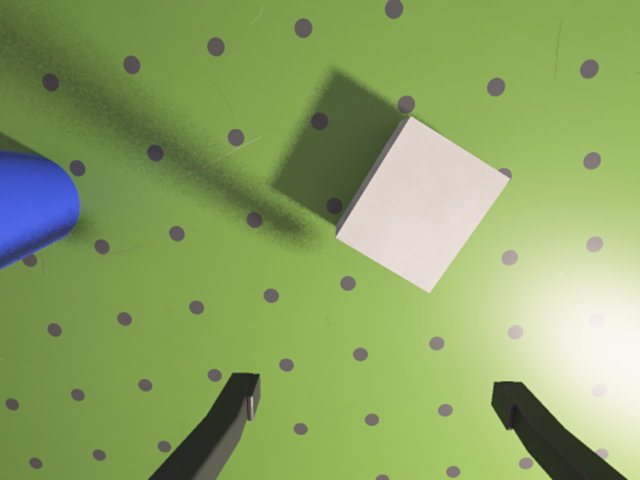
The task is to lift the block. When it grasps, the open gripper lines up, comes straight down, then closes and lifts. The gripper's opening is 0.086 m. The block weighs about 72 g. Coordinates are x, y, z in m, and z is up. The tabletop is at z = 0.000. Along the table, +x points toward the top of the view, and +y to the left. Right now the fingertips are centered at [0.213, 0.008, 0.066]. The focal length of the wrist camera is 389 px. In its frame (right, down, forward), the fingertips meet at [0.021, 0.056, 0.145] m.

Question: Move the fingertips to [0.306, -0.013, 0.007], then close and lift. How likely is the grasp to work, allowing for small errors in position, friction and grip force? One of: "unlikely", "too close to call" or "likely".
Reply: unlikely

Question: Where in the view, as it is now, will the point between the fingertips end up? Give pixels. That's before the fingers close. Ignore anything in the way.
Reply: [413, 138]

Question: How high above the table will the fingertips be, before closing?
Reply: 0.007 m

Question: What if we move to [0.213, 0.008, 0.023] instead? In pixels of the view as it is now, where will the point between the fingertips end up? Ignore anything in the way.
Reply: [366, 335]

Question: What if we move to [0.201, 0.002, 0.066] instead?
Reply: [387, 417]
